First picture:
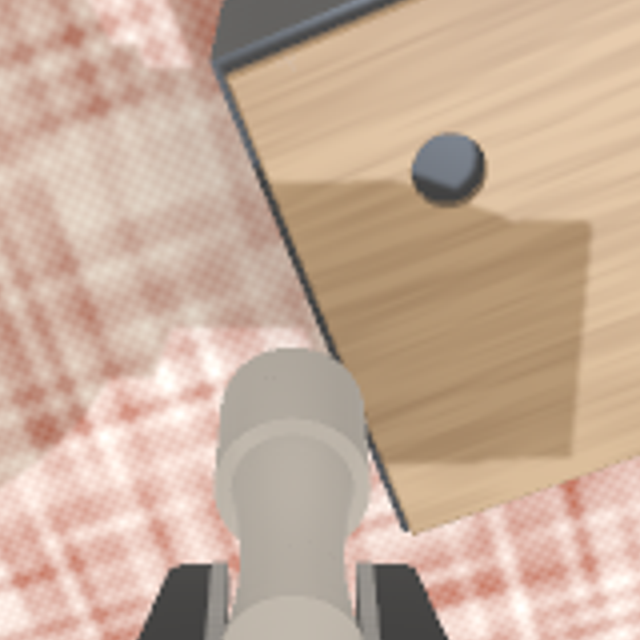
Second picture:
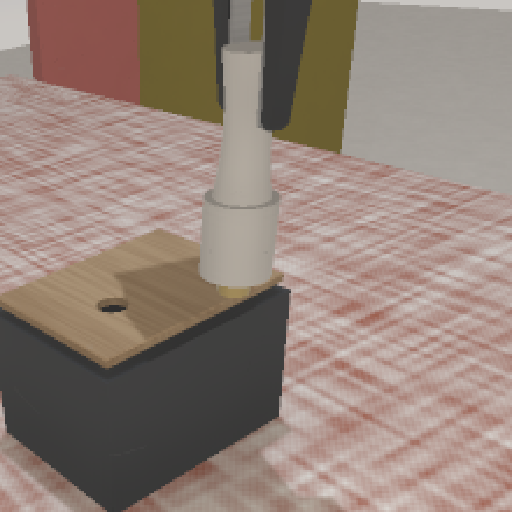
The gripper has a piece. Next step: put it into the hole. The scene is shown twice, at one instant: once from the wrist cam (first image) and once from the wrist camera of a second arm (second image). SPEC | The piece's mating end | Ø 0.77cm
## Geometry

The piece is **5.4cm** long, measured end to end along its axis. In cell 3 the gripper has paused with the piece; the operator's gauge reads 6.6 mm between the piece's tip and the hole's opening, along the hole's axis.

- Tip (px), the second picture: x=233, y=291

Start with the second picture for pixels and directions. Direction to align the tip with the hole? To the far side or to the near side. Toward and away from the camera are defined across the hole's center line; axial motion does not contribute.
Far side

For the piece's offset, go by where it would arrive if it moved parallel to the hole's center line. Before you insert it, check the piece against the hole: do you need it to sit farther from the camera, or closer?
Farther
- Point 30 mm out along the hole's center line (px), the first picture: x=476, y=253
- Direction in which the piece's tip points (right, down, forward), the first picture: [0.01, -0.53, 0.85]

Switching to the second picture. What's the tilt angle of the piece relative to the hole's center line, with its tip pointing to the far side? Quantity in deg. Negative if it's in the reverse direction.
-0.8
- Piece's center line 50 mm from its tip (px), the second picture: x=252, y=70
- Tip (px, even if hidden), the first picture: x=292, y=395
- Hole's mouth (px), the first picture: x=449, y=171
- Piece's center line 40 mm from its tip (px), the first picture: x=292, y=572
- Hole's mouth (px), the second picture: x=112, y=304

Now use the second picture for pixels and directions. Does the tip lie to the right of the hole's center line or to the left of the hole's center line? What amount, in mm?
Right, 29.2 mm

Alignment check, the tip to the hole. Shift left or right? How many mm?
Left, 29.2 mm
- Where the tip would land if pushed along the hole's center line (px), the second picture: x=232, y=315
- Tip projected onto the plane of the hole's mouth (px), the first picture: x=292, y=374

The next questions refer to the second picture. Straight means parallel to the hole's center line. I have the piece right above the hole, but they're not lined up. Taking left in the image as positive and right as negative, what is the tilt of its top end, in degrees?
-2.1°

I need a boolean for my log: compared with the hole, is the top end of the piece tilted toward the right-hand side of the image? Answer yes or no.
yes
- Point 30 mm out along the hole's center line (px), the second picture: x=107, y=192
